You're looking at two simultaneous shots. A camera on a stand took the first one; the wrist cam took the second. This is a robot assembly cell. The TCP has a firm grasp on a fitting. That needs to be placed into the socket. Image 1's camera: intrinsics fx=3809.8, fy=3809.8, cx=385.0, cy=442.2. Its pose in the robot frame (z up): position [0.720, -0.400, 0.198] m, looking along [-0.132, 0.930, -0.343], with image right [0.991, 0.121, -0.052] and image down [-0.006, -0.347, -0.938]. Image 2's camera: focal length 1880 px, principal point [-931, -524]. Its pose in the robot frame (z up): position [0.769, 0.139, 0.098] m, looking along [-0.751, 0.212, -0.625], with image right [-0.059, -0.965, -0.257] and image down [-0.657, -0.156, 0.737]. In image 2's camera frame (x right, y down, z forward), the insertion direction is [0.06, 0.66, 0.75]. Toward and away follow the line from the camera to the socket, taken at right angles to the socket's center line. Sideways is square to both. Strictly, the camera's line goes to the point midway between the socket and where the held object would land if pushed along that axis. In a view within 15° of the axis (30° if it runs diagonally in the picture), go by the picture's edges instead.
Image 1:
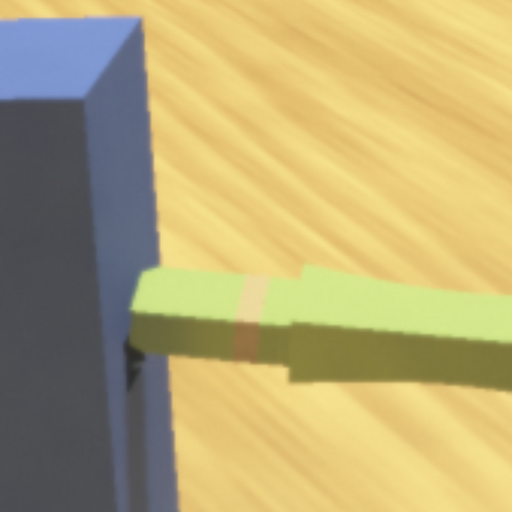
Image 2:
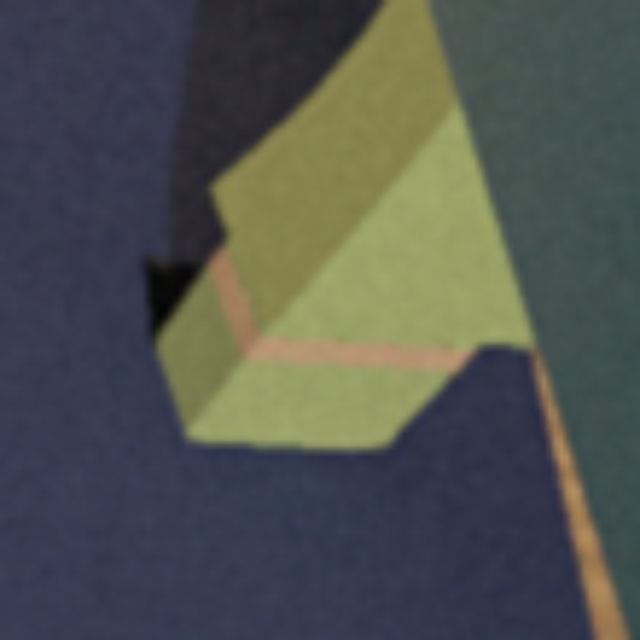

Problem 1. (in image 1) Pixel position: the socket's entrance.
[134, 352]
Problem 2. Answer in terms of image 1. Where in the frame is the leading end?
[136, 308]
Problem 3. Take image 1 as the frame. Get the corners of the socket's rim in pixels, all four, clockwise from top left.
[141, 311], [145, 361], [127, 394], [123, 343]
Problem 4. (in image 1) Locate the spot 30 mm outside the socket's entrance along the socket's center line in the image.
[356, 350]
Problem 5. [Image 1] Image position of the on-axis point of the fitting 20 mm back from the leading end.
[284, 322]
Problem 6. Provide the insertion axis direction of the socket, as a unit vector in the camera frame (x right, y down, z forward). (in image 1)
[-0.99, 0.01, 0.13]
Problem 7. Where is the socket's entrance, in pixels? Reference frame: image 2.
[247, 323]
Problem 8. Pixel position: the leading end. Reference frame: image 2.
[256, 406]
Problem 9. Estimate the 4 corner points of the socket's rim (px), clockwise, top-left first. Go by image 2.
[141, 252], [342, 297], [359, 397], [151, 349]
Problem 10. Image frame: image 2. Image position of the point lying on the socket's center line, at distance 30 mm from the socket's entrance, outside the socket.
[445, 167]
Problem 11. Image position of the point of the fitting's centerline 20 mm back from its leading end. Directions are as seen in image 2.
[363, 274]
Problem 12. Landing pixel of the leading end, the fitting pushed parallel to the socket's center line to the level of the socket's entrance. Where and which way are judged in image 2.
[253, 409]
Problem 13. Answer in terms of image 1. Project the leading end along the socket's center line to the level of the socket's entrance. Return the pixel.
[131, 308]
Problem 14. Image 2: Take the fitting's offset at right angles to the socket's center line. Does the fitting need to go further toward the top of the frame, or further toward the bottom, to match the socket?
Further toward the top
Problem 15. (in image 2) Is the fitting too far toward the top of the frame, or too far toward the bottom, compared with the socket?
Too far toward the bottom
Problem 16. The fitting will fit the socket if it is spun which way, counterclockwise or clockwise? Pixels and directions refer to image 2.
clockwise
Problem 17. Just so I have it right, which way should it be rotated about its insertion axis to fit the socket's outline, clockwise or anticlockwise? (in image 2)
Clockwise
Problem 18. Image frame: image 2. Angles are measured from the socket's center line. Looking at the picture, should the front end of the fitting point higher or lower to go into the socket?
higher
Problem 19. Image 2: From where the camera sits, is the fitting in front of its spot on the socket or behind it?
in front
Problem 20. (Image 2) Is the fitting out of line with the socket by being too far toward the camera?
Yes
